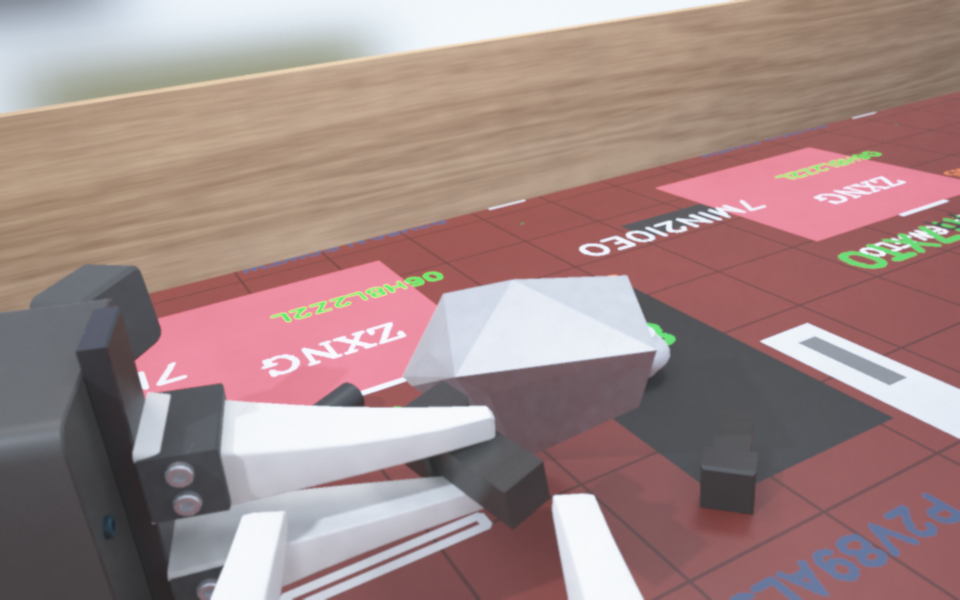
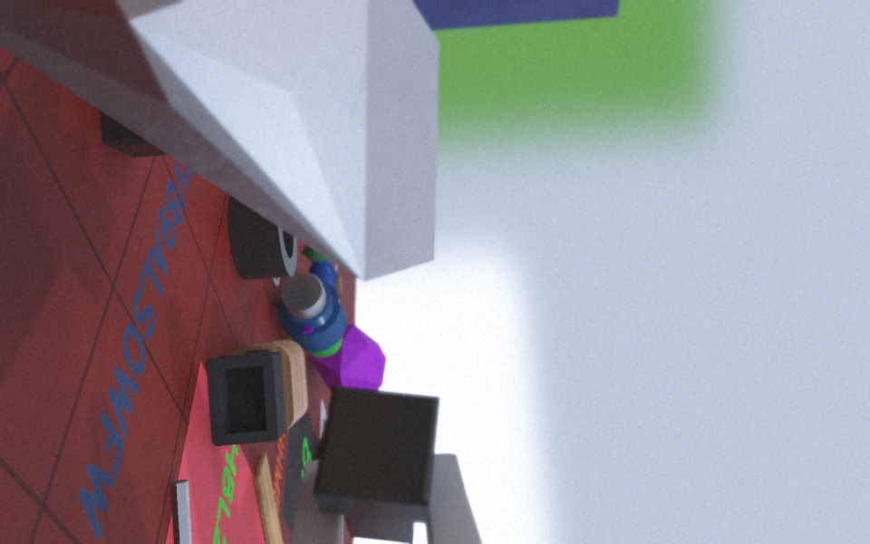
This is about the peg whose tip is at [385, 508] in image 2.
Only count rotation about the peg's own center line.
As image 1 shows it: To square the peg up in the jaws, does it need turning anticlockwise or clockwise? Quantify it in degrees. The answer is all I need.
Clockwise, 10°
